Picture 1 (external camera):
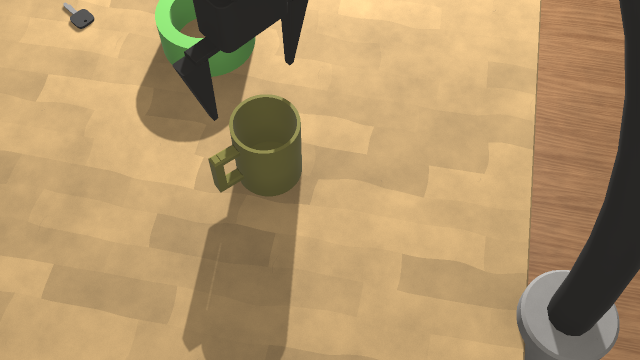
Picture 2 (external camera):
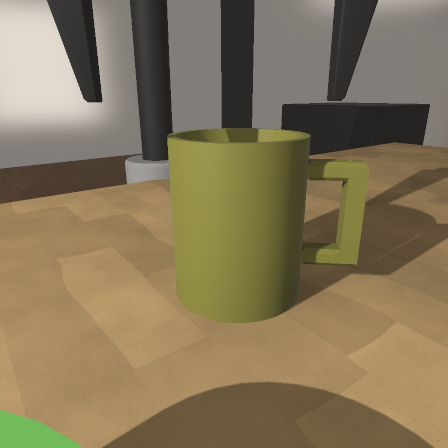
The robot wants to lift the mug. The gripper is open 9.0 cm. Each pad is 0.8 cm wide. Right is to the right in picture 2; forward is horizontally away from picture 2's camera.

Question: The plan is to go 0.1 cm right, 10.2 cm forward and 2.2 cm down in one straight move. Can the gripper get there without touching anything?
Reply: Yes.
